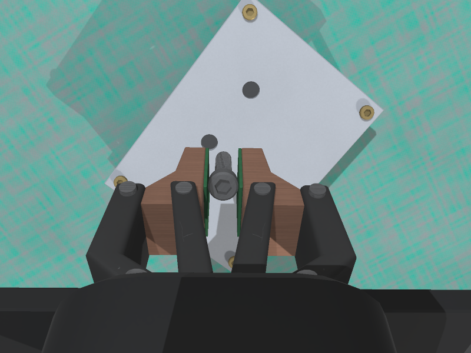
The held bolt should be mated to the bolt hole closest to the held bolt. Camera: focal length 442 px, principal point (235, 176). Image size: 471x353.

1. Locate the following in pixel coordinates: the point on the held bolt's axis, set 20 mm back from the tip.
(223, 174)
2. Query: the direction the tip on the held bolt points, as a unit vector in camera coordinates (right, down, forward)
[-0.02, -0.30, 0.95]
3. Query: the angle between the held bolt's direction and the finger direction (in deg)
24
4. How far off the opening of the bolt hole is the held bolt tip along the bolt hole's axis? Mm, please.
Unclear from nearly end-on: about 13 to 34 mm. A side view would settle it.
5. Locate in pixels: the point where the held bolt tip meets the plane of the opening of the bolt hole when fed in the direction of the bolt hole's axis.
(223, 142)
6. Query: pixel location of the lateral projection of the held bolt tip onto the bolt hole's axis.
(207, 158)
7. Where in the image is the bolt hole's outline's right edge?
(217, 142)
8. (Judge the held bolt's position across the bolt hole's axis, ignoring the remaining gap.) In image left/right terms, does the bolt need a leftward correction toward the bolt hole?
Yes
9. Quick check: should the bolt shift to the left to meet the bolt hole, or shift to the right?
It should shift to the left.
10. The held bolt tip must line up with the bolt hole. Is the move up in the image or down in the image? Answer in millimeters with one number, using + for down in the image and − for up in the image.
-0.1
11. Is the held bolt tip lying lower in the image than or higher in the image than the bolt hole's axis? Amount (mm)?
0.1 mm lower
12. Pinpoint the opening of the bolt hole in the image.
(209, 142)
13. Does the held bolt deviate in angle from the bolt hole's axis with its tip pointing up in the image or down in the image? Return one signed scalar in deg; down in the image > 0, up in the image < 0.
0
